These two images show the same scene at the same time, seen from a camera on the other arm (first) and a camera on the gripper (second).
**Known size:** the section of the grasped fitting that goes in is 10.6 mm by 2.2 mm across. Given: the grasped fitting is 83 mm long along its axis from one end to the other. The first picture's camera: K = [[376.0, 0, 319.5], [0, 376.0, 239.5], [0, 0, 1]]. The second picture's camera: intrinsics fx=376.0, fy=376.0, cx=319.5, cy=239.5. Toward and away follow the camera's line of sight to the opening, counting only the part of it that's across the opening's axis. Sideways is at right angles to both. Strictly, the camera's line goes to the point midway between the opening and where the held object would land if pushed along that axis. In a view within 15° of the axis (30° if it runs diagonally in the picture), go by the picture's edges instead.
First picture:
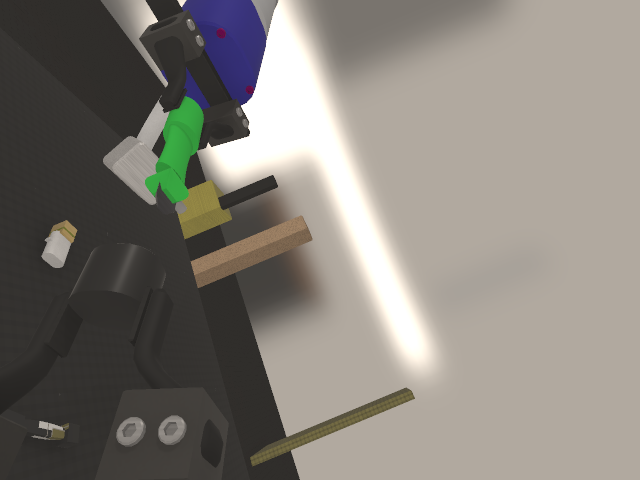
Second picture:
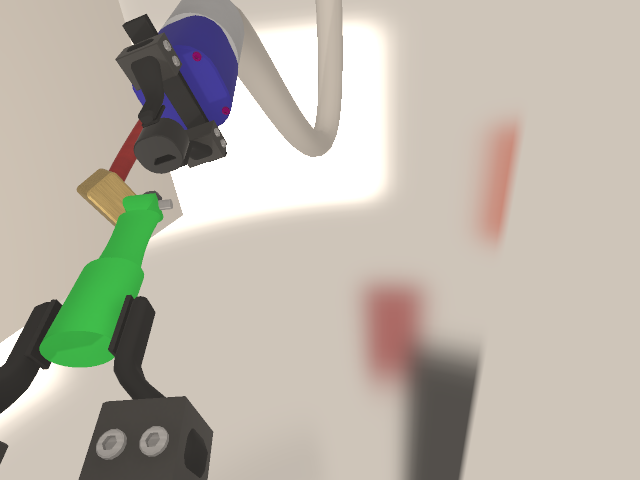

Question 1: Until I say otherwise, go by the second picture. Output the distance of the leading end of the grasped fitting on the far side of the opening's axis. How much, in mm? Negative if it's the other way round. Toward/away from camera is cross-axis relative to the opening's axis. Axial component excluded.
0.3

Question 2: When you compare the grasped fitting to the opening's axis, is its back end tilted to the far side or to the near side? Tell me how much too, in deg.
9° to the near side

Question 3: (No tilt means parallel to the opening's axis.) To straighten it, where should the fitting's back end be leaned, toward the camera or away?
It should be leaned away from the camera.

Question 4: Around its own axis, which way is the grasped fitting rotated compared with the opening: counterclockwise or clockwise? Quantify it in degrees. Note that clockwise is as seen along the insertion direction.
16° clockwise

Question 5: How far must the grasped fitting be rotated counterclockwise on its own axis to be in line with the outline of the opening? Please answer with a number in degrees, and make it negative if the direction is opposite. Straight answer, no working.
16
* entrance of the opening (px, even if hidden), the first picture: (140, 266)
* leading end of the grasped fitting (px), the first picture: (161, 209)
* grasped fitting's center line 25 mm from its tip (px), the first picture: (171, 172)
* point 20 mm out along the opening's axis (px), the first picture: (156, 221)
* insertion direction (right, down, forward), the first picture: [0.02, 0.75, -0.66]
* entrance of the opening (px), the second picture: (163, 159)
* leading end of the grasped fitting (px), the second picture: (151, 192)
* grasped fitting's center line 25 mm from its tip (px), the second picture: (136, 223)
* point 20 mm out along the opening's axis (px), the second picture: (154, 184)
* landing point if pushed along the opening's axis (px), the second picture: (163, 159)
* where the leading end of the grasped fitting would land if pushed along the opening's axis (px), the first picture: (140, 266)

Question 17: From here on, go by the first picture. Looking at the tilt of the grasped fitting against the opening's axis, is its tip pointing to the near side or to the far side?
near side
